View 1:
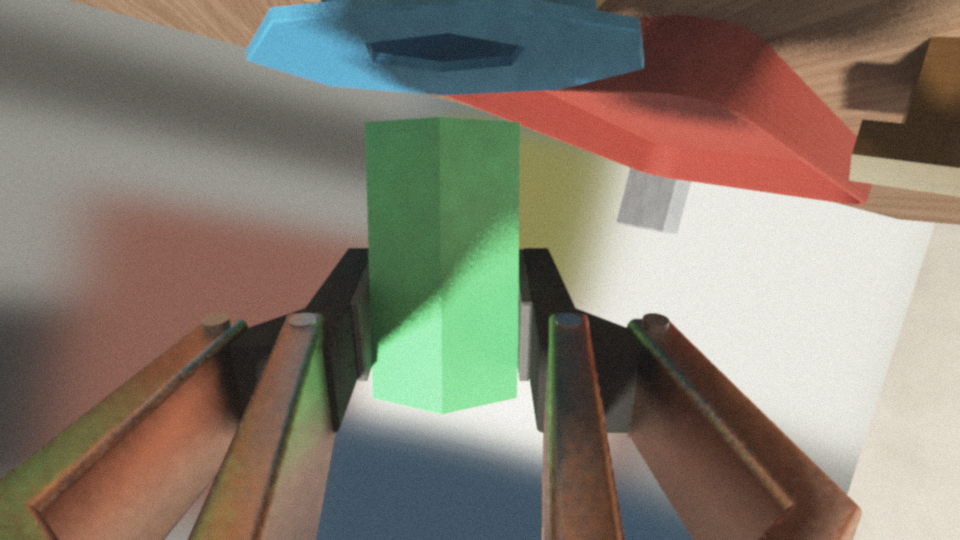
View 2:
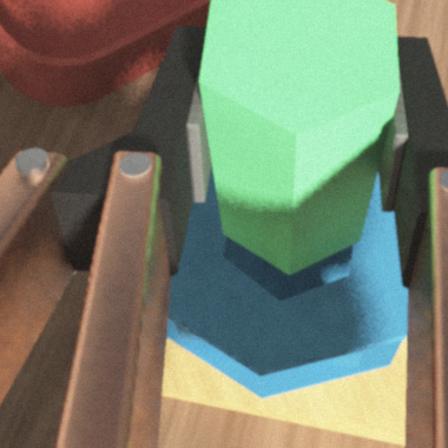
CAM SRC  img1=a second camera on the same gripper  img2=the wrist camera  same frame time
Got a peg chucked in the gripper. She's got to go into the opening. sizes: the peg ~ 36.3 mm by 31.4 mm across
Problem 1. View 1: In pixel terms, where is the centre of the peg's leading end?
[445, 126]
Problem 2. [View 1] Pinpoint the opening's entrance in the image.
[444, 55]
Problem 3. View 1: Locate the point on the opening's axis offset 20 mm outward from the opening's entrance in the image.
[445, 151]
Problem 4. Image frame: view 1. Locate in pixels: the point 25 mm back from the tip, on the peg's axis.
[446, 240]
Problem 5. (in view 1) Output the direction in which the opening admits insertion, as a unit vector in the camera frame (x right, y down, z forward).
[0.00, -0.99, -0.14]
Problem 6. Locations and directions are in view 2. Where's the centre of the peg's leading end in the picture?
[293, 201]
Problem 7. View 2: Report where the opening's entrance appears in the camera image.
[291, 231]
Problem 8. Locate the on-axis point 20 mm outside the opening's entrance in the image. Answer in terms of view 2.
[293, 195]
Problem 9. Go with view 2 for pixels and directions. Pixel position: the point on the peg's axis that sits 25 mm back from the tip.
[295, 147]
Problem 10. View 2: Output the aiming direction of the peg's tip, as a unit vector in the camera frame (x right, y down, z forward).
[-0.01, 0.54, 0.84]
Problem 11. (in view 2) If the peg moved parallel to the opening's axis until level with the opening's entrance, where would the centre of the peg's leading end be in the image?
[291, 227]
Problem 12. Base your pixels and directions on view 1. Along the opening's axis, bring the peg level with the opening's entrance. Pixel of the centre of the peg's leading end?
[444, 56]
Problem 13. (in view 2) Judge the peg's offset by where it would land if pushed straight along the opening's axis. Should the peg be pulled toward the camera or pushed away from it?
pulled
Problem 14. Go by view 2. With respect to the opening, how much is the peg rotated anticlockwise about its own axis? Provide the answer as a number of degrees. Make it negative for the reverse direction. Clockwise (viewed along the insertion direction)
5.6
